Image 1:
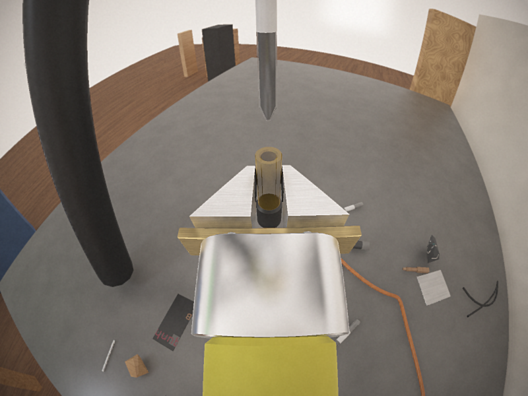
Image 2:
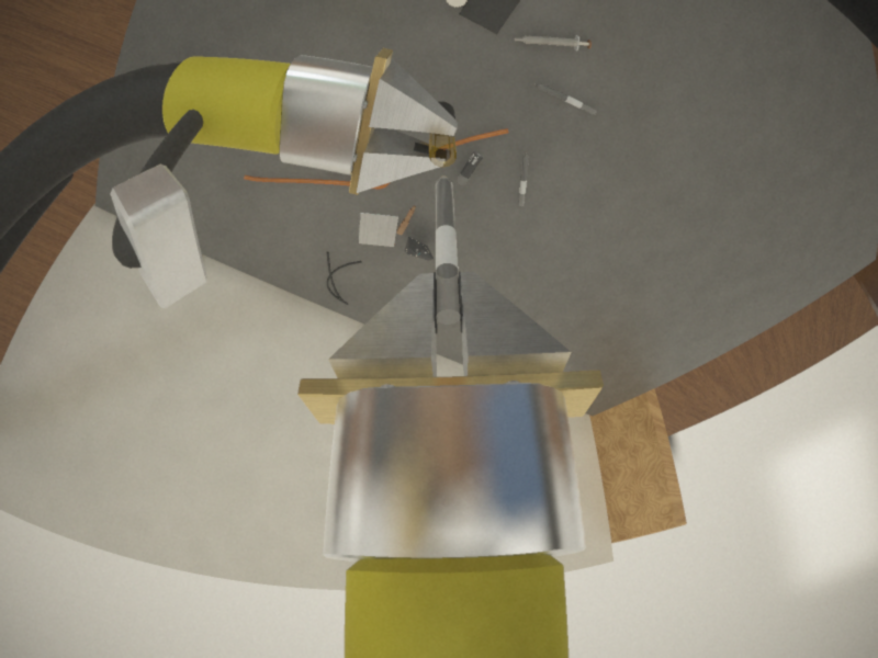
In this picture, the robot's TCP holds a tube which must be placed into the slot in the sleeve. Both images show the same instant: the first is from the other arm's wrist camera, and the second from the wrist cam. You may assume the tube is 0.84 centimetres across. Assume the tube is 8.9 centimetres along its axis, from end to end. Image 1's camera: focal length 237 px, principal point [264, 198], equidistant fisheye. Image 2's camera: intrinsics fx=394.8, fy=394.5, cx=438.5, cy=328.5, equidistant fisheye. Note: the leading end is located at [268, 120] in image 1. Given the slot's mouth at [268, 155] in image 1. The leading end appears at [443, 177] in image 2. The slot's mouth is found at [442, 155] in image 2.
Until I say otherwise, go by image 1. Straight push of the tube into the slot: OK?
Yes. It's lined up and straight, so slide it straight in.
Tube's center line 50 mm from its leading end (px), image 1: [266, 18]
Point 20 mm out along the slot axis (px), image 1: [268, 124]
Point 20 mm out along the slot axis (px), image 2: [443, 174]
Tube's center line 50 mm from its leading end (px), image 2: [446, 242]
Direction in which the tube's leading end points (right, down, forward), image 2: [-0.01, -0.81, 0.59]
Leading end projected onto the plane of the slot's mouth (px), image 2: [442, 155]
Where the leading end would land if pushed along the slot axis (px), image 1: [268, 155]
